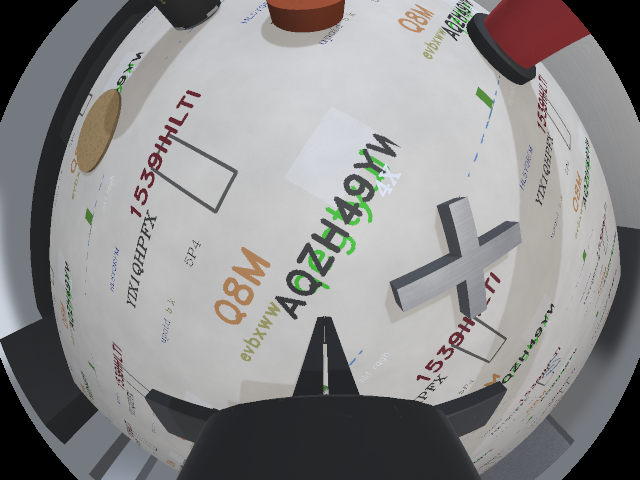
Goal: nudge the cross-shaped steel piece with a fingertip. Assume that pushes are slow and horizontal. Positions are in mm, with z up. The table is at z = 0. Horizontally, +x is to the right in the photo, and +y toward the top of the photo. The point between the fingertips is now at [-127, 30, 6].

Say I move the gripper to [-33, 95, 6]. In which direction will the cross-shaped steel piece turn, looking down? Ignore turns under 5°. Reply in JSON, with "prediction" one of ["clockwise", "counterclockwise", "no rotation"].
{"prediction": "clockwise"}

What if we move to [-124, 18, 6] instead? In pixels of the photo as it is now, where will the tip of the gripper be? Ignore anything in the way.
[329, 335]

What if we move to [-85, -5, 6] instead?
[383, 359]

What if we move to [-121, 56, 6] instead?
[335, 279]

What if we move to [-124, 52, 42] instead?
[332, 313]

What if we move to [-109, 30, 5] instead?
[353, 317]
